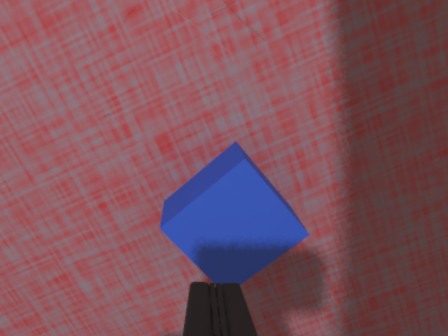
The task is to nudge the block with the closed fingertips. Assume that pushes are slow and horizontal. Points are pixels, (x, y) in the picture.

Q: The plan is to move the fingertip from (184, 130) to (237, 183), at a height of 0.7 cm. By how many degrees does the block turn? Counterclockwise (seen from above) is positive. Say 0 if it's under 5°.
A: -36
